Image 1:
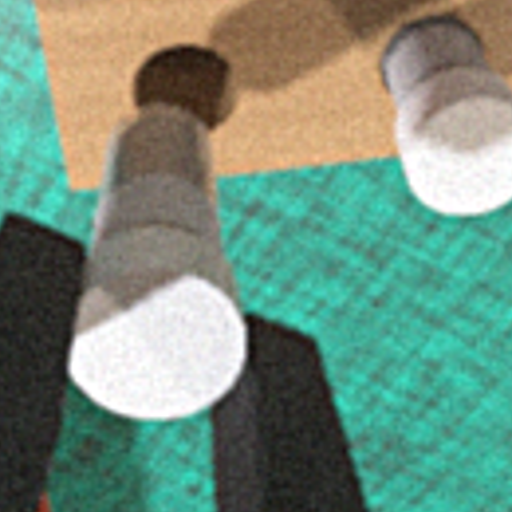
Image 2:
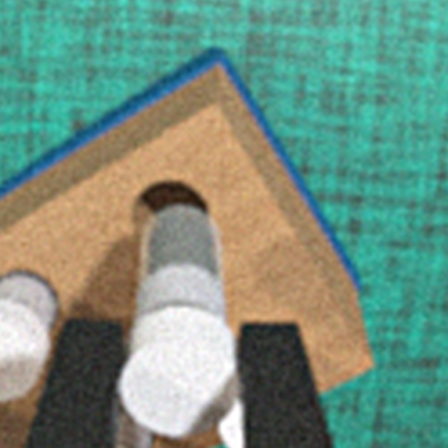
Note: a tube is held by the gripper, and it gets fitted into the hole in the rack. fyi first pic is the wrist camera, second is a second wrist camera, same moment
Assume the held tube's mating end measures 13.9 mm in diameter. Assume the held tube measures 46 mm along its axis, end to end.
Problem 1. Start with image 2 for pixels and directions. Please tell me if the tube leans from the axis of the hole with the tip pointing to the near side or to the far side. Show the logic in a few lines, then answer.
If it were straight, the tube would be seen about 20° from end-on
It's seen about 27° from end-on
Its back end leans 27 - 20 = 7° to the far side, so its tip points to the near side
=> near side

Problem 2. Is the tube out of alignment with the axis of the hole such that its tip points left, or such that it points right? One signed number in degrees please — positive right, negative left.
-5

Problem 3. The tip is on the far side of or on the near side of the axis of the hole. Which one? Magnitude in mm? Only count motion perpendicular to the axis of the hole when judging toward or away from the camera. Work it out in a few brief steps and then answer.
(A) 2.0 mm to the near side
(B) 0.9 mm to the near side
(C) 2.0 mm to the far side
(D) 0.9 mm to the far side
Image 2: tip at (181, 238), hole at (170, 217)
Image 1: tip at (159, 151), hole at (185, 91)
Let g be the gap along the axis, d the offset away from image 2's camera, and s the offset to the right in image 2
s ≈ 2.8 mm
In image 2 it looks 3.3 mm out along the axis: 0.32 g + 0.95 d - 0.02 s = 3.3
In image 1 it looks 7.8 mm out along the axis: 0.48 g - 0.71 d - 0.52 s = 7.8
Solving: g = 16.4 mm, d = -2.0 mm
=> A

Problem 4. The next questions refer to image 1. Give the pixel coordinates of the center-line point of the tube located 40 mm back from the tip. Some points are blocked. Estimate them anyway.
(155, 313)

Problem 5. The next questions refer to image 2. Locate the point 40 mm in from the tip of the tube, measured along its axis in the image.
(180, 364)

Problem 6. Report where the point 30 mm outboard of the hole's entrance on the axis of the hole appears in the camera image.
(158, 273)

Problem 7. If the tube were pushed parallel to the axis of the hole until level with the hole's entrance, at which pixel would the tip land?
(186, 210)

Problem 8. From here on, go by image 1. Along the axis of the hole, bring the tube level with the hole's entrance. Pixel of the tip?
(161, 91)
